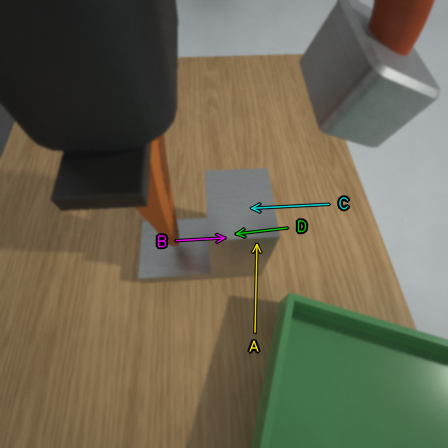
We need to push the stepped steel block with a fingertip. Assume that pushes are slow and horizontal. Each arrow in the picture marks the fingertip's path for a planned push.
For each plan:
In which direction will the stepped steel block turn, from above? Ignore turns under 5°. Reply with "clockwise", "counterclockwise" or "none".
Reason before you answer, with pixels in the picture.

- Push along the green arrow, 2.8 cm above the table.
Center of mass: [223, 234]
Path: [287, 228] to [236, 233]
The line of the push goes through the center of mass.
That leaves almost no lever to turn it.
Answer: none
